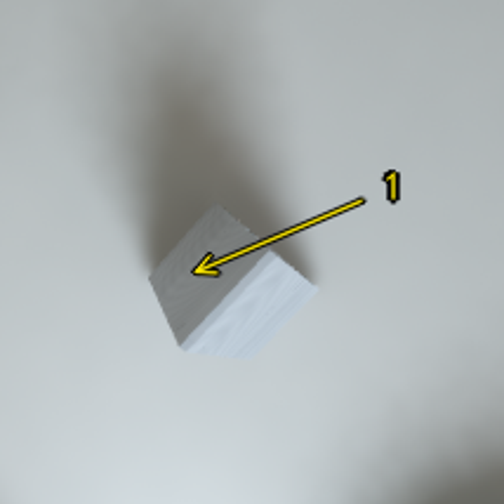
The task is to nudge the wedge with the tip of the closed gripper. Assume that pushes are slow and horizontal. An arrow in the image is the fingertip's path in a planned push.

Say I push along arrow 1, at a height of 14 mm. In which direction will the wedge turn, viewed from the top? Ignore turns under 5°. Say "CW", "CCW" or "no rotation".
CCW
